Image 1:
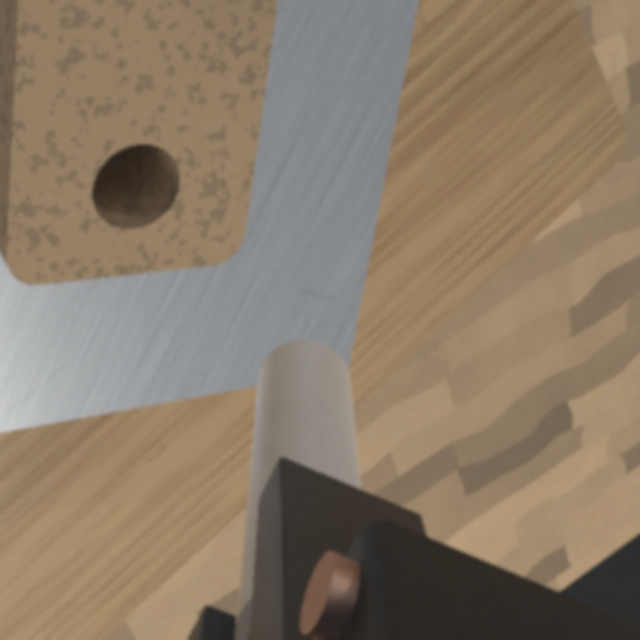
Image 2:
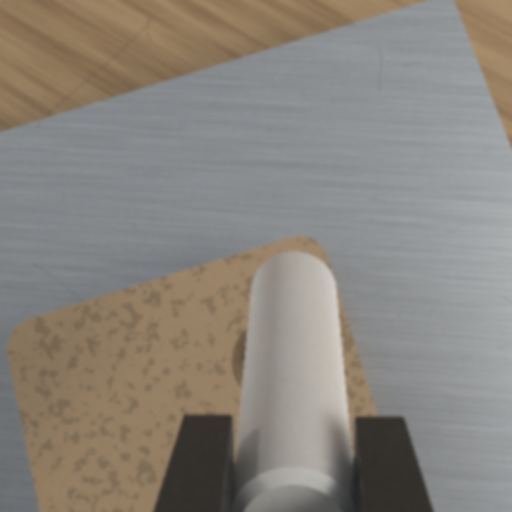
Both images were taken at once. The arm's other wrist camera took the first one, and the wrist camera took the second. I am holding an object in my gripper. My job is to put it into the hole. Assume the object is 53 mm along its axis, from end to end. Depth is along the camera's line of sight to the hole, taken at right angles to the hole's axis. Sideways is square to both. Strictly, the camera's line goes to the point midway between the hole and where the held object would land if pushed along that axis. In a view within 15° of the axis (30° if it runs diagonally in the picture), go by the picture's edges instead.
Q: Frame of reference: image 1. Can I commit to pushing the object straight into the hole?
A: Not yet. Tilt the object's rear end 17° to the right and 26° further from the camera, pivoting on its tip. Move the object 13.1 mm nearer to the camera. Then guide it straight in.
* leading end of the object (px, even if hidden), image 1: (304, 378)
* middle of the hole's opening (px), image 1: (137, 187)
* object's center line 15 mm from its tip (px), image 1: (304, 432)
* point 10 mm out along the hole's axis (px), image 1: (158, 211)
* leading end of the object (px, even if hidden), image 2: (293, 287)
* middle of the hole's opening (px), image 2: (271, 360)
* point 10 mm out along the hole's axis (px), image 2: (267, 361)
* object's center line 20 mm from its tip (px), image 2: (293, 355)
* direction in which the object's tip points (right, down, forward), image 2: [0.03, -0.25, 0.97]
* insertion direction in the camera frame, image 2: [0.08, 0.28, 0.96]
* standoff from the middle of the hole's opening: 46.8 mm
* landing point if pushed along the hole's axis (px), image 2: (304, 303)
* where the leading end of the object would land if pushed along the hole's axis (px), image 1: (178, 233)
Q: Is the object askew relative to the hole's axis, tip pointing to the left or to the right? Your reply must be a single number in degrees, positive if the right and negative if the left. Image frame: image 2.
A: -2
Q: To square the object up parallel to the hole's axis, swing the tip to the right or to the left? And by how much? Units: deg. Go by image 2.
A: right, 2°
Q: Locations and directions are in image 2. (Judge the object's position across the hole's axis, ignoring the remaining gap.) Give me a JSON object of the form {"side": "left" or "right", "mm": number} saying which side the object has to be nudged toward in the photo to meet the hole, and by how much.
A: {"side": "left", "mm": 6.9}
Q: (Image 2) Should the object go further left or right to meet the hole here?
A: left
